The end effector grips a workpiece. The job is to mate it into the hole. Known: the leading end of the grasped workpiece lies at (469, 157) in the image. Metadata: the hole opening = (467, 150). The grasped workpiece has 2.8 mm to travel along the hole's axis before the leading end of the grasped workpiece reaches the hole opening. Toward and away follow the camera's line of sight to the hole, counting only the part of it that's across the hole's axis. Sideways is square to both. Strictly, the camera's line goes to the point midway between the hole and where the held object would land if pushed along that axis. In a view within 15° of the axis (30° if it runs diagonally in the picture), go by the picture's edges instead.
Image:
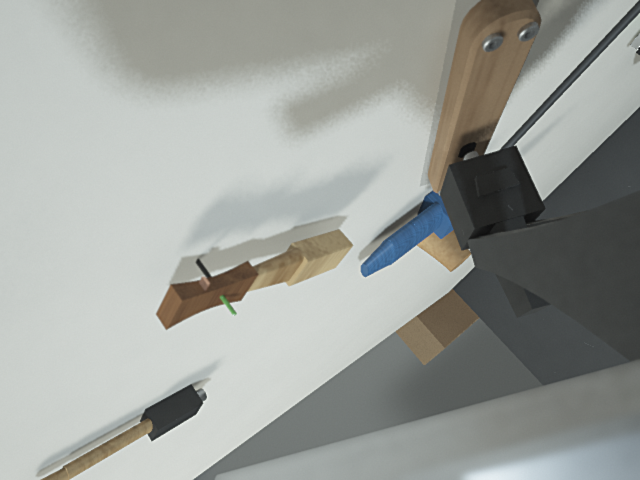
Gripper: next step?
It's lined up and straight, so guide it straight in.
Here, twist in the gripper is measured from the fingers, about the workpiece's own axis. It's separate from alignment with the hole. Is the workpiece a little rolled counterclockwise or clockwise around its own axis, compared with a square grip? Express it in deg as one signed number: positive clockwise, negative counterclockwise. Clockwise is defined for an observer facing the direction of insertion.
0
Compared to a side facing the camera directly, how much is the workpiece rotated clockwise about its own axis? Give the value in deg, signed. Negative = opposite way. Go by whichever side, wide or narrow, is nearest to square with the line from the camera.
20
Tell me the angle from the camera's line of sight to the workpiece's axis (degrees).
67 degrees
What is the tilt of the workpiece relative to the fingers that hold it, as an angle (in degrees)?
71 degrees
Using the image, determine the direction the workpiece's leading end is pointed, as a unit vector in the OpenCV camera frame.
[-0.25, -0.91, 0.33]
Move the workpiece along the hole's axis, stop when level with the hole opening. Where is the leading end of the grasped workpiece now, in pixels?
(466, 150)
